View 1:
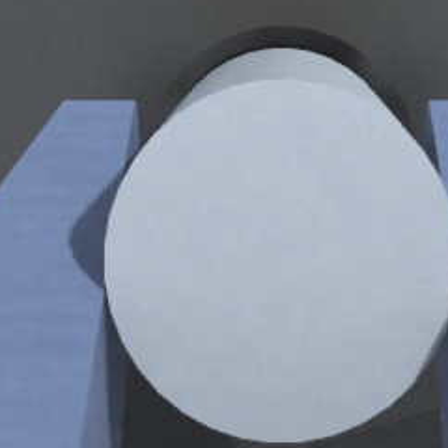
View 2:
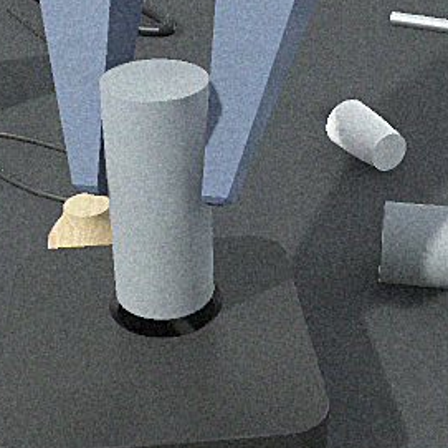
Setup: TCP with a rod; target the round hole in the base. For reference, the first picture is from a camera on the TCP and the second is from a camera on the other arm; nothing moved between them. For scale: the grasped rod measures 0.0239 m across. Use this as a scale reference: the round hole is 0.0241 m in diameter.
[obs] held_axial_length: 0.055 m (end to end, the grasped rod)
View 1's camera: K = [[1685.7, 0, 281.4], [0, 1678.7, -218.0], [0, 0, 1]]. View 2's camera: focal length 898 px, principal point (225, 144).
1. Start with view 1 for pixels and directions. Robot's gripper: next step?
It's lined up and straight, so push it straight in.
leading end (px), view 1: (281, 168)
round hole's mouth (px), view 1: (281, 164)
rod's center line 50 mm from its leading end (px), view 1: (281, 246)
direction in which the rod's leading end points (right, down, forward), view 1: [0.00, 0.12, 0.99]
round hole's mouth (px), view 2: (166, 301)
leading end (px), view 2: (165, 288)
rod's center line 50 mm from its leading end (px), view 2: (155, 102)
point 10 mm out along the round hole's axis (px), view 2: (164, 267)
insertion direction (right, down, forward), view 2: [0.01, 0.89, 0.45]
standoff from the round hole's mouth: 3.8 mm
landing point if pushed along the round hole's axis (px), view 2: (165, 301)
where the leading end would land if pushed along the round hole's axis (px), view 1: (281, 164)
